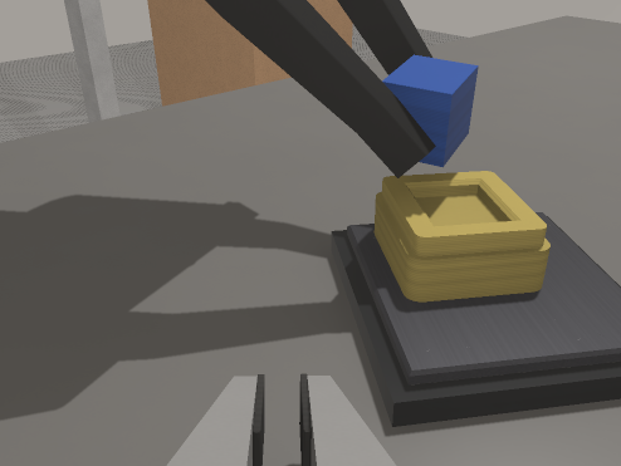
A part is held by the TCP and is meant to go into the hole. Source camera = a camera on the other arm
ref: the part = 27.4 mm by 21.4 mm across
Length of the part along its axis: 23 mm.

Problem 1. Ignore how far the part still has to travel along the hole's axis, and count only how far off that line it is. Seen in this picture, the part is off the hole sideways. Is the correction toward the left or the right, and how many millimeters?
Toward the right, 12.5 mm
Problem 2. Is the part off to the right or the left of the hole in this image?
The left
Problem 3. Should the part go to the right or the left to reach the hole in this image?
The right
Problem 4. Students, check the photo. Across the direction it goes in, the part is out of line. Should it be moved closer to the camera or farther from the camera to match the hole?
Closer
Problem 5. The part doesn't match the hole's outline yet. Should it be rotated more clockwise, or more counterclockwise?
It should be rotated more counterclockwise.
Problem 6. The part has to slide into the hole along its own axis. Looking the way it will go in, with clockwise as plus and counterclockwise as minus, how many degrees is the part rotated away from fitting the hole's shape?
+35°
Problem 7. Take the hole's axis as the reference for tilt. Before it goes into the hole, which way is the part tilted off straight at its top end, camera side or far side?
Camera side
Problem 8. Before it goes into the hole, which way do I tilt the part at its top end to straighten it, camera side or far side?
Far side
